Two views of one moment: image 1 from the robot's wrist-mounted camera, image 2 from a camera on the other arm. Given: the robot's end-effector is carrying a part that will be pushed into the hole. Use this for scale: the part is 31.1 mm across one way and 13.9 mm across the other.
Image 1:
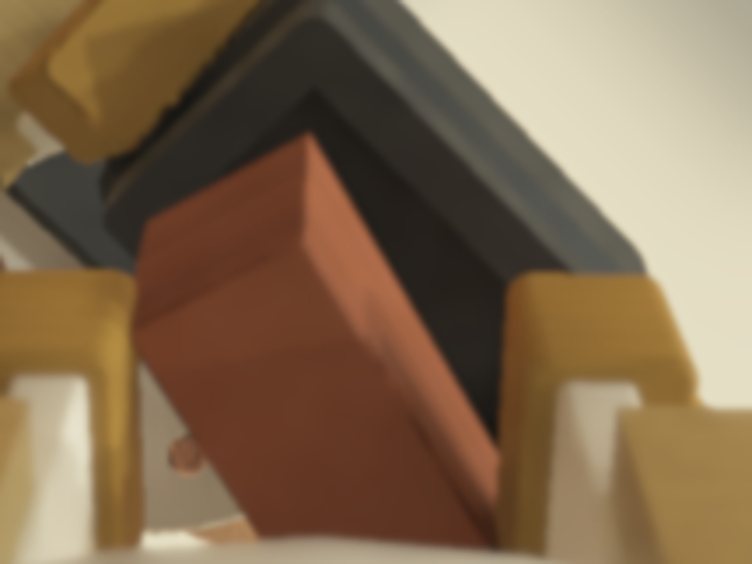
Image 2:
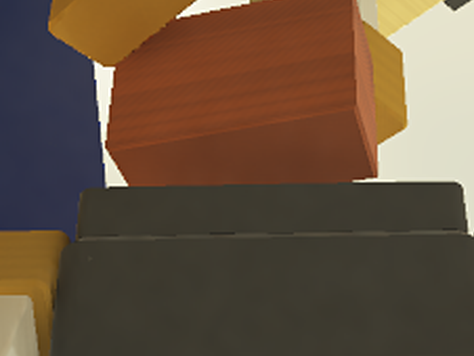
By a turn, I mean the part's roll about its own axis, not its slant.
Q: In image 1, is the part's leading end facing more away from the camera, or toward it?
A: away

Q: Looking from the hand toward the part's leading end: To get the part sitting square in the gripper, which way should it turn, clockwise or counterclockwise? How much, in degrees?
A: 30° clockwise

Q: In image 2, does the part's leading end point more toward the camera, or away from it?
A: toward
